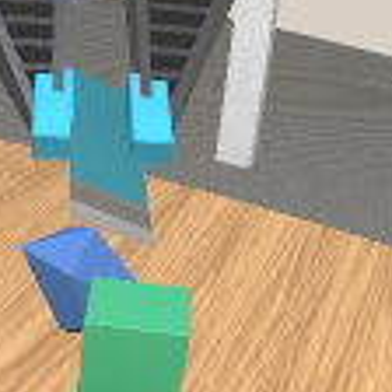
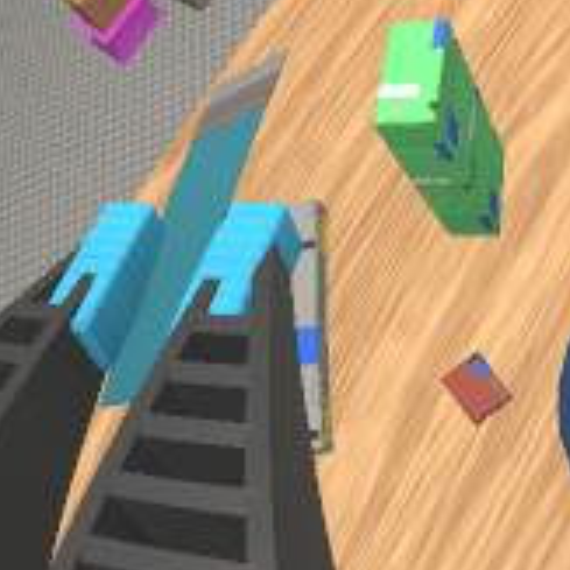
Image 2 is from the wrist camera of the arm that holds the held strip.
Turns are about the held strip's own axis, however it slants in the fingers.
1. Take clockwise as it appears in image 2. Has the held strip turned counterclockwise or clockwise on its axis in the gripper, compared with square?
Counterclockwise

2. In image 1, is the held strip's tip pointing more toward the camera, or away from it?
Toward

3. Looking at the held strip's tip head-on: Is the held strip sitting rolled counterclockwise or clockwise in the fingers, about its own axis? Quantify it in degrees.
Clockwise, 23°
